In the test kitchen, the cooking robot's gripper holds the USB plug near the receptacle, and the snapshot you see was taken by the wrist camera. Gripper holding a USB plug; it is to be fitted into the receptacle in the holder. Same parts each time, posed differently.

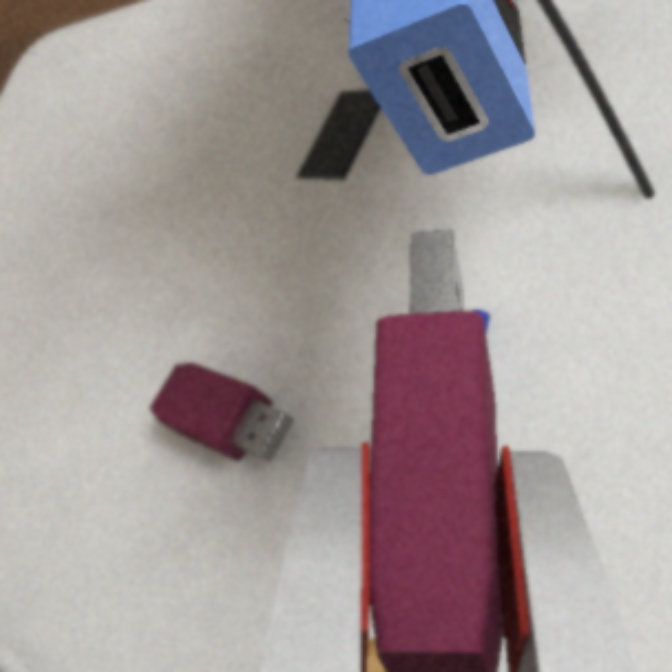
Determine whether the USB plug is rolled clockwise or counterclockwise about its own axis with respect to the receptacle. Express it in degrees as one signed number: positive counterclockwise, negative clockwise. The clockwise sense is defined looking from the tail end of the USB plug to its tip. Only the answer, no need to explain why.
-17

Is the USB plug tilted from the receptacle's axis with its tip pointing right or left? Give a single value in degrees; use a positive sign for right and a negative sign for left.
2

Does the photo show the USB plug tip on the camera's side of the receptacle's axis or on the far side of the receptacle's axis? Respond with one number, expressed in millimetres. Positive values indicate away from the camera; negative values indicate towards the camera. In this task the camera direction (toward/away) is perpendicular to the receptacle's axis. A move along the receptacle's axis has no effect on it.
1

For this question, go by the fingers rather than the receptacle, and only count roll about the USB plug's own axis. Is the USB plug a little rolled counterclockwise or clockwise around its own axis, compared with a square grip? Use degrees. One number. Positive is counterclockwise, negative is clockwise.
11
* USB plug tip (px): (438, 263)
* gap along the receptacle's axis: 27 mm

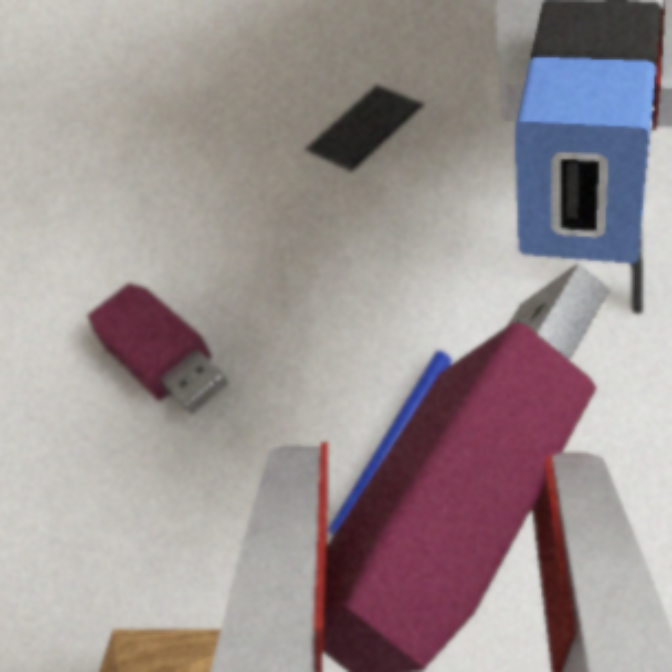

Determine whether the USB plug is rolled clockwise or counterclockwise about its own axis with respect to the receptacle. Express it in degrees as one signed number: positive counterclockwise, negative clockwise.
-35

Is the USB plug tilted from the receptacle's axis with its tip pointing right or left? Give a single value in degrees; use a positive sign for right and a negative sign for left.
17

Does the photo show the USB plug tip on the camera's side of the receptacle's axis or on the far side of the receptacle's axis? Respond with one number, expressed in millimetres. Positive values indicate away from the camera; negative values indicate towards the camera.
-8

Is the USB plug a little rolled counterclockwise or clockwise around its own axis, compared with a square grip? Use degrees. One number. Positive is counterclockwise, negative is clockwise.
-24
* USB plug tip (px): (564, 296)
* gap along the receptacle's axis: 25 mm

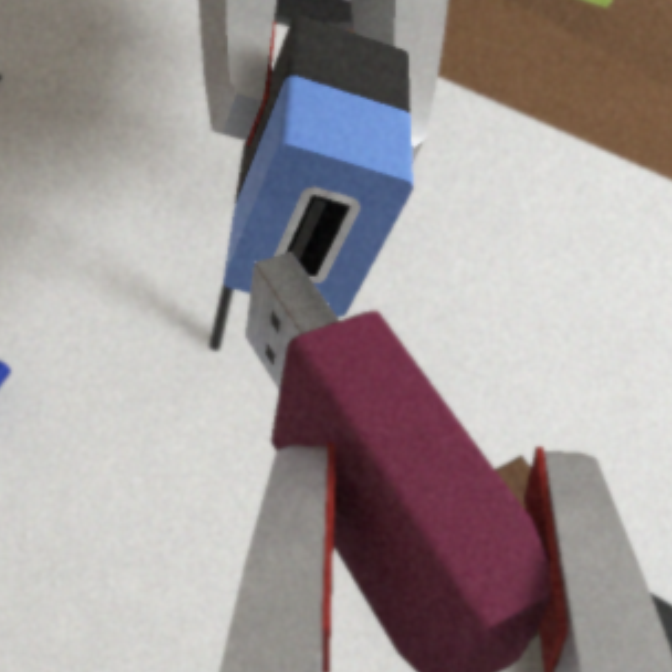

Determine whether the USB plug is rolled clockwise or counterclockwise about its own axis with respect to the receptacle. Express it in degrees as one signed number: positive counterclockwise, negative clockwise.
12

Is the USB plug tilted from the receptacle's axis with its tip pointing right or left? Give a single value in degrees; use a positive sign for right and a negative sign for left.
-32

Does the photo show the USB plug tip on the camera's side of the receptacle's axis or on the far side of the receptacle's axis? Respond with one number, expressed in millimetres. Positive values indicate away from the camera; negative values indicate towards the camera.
-1

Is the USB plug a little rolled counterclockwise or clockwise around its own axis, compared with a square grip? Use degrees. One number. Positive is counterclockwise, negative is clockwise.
-9
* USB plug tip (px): (266, 294)
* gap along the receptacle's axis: 11 mm
